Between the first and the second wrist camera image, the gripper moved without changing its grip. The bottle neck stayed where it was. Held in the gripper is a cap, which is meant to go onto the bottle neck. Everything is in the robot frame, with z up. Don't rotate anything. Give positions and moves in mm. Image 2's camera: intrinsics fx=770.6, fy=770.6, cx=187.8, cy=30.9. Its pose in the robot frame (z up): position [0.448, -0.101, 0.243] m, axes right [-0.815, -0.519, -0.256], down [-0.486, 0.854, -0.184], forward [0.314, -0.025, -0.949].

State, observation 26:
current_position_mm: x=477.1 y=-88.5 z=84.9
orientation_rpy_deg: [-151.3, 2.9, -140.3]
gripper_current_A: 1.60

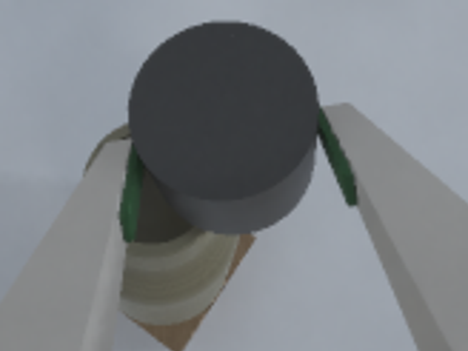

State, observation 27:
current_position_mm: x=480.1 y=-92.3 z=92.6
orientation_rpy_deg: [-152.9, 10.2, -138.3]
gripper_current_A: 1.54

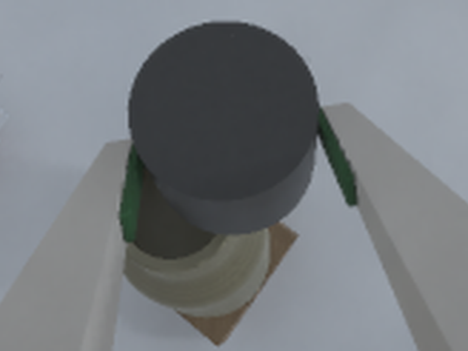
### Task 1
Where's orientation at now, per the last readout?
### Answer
[-152.9, 10.2, -138.3]
